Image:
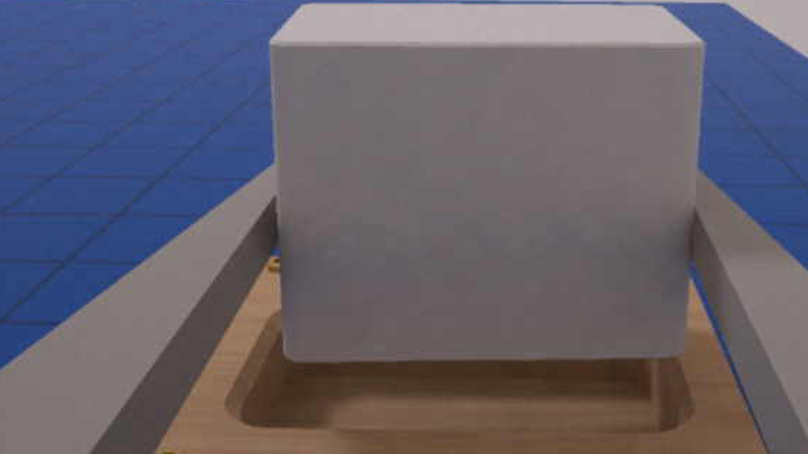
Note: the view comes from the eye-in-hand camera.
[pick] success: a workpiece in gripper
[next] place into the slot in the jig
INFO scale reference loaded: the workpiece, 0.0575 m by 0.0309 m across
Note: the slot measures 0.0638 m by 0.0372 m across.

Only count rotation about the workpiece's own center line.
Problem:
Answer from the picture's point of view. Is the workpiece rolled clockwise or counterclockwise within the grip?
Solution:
counterclockwise
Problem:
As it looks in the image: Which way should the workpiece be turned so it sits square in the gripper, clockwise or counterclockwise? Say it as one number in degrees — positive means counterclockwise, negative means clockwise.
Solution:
-4
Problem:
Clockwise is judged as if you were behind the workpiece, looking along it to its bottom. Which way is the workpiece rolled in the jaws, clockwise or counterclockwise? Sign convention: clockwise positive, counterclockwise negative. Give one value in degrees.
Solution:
-4
